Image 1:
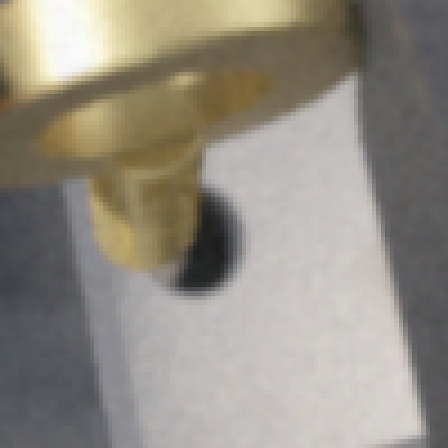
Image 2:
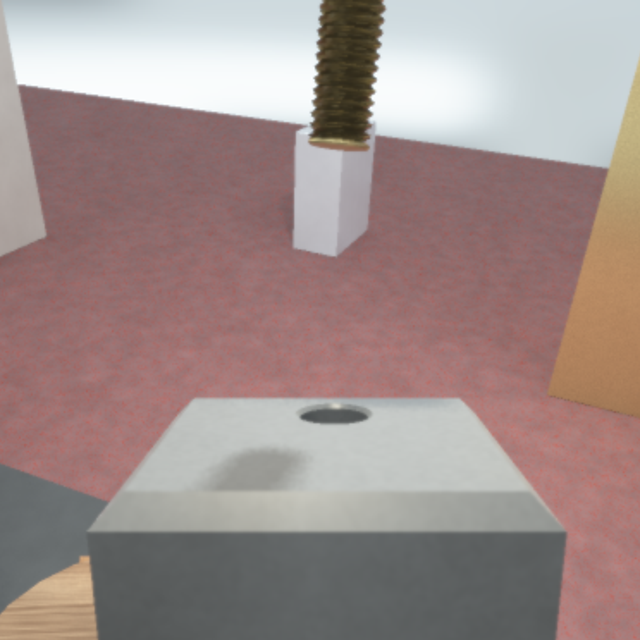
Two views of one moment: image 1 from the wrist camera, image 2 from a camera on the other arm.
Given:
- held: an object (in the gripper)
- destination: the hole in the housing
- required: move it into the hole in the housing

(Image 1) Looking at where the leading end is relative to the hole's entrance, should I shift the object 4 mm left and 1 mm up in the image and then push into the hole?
Not yet. That move goes the wrong way. Swing the object's back end 5.8° down in the image, pivoting on its leading end. Shift the object 4 mm right and 1 mm up in the image. Then slide it straight in.
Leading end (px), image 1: (144, 217)
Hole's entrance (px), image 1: (194, 239)
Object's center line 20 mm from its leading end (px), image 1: (145, 134)
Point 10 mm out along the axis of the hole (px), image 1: (201, 227)
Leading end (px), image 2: (338, 147)
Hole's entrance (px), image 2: (334, 413)
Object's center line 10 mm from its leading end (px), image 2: (350, 28)
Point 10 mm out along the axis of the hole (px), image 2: (334, 310)
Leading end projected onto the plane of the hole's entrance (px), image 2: (337, 403)
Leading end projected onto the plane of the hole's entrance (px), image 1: (137, 247)
